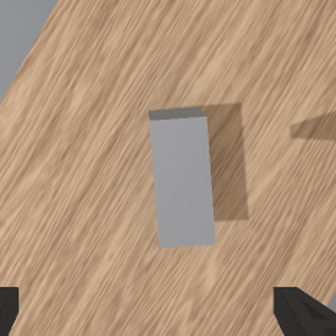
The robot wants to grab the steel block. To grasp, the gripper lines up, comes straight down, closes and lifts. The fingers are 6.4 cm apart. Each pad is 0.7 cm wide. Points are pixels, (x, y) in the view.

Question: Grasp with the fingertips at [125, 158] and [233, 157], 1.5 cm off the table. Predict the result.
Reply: It's held firmly, and lifts cleanly.
